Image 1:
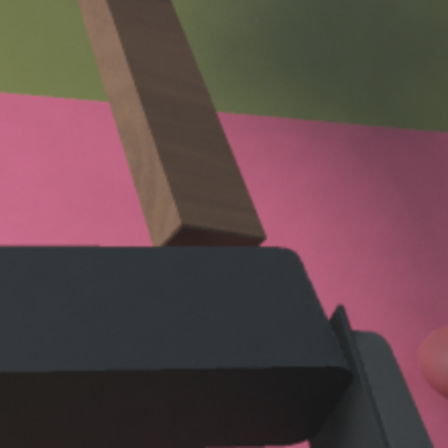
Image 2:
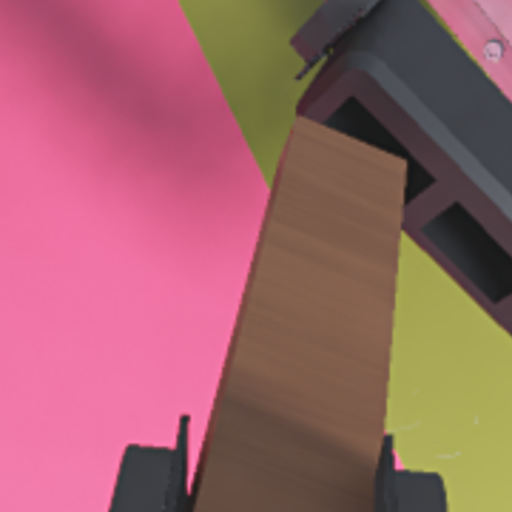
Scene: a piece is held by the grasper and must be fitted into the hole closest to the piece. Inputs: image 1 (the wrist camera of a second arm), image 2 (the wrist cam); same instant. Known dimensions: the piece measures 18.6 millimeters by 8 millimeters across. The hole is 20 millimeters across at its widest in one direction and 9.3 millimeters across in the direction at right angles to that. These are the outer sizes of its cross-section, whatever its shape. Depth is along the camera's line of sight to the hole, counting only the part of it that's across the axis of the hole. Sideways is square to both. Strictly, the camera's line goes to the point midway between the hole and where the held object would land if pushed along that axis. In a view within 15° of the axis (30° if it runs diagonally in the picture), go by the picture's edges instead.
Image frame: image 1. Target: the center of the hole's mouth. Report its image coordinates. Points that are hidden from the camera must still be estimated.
[194, 289]

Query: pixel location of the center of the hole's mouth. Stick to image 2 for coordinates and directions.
[376, 154]

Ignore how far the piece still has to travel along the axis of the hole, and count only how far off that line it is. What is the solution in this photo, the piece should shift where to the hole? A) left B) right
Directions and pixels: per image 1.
A

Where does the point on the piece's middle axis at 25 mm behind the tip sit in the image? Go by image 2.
[327, 242]

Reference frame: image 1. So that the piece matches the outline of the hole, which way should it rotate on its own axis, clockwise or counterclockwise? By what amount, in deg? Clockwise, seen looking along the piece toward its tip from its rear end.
20° clockwise

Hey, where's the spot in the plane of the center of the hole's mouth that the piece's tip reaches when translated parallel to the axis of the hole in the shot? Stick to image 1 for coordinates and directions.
[225, 285]

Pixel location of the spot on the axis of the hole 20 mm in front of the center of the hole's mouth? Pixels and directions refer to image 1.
[170, 209]

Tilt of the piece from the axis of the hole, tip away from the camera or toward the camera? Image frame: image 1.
away

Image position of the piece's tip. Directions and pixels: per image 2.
[342, 158]

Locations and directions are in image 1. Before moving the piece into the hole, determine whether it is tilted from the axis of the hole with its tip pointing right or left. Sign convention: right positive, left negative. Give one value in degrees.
1

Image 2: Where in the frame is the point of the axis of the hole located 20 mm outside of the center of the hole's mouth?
[341, 221]

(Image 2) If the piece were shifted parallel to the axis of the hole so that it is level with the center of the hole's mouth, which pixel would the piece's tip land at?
[359, 129]

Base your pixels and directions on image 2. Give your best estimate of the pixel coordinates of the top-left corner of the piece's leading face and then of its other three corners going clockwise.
[297, 113], [406, 160], [385, 201], [279, 156]

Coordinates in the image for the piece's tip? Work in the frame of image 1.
[212, 246]

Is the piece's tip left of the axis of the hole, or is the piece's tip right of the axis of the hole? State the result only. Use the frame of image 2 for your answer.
left

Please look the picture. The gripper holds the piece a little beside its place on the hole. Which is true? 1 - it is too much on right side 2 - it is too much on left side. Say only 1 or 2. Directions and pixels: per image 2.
2
